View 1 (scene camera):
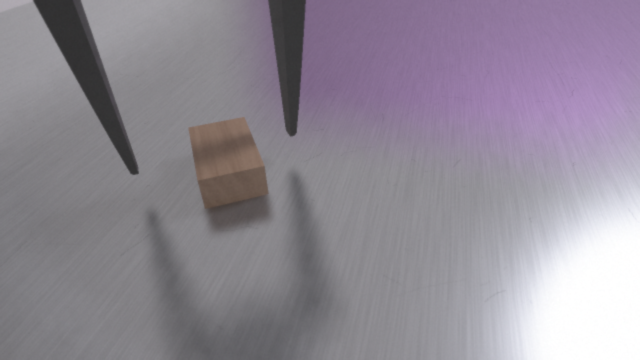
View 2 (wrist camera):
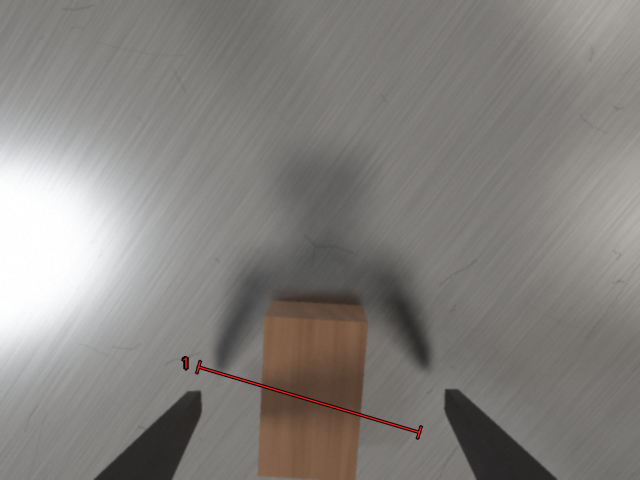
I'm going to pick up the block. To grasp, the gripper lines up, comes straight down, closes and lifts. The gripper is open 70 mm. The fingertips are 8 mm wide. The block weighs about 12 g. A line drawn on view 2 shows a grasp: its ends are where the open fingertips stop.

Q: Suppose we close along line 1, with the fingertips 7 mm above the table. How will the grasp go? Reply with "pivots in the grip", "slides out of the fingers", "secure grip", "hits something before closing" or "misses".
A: secure grip
